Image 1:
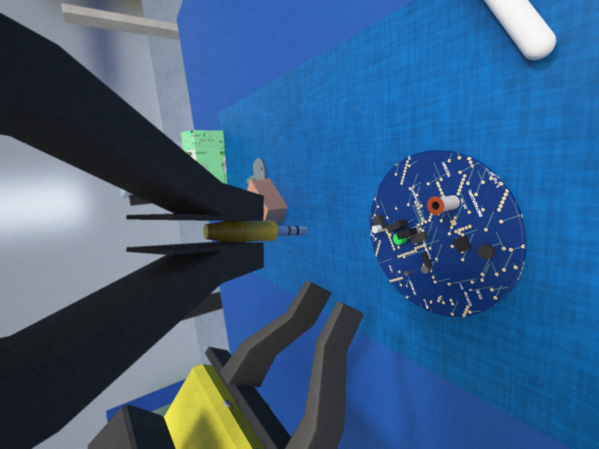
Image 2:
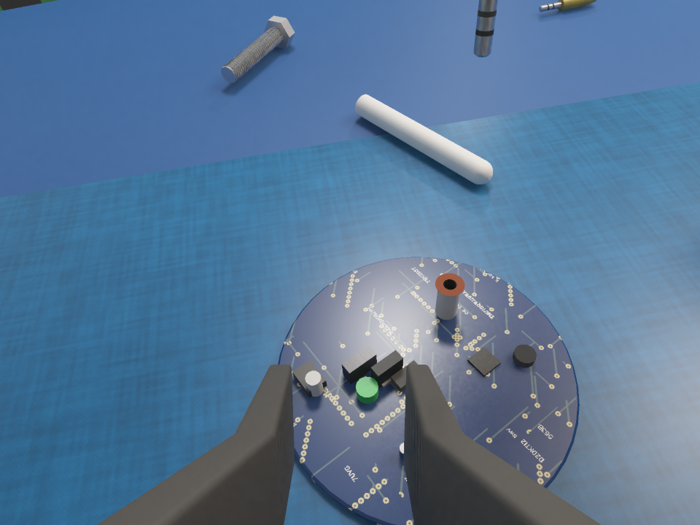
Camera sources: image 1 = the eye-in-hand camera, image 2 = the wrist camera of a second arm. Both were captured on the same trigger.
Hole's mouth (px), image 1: (435, 205)
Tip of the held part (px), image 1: (305, 230)
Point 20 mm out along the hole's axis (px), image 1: (409, 210)
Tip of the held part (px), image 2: (481, 55)
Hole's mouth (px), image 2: (449, 284)
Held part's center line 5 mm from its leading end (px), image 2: (484, 29)
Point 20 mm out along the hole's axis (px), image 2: (456, 242)
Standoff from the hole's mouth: 77.4 mm
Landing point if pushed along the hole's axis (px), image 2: (447, 284)
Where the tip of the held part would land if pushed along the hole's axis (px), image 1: (434, 205)
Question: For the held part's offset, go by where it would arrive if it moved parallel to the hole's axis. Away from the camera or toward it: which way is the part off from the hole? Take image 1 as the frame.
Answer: away
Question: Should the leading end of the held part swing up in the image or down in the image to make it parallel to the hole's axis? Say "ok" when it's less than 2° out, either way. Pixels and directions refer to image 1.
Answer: Up
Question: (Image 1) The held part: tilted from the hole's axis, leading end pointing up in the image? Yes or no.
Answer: No
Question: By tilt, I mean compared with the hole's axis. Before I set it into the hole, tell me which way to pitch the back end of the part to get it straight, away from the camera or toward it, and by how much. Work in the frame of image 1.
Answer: Away from the camera by 4°
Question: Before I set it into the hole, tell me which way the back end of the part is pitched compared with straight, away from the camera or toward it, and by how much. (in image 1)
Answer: Toward the camera by 4°
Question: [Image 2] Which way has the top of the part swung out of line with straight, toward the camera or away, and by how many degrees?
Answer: Away from the camera, 9°
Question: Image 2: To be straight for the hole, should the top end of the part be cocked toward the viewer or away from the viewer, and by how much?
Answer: Toward the viewer, 9°
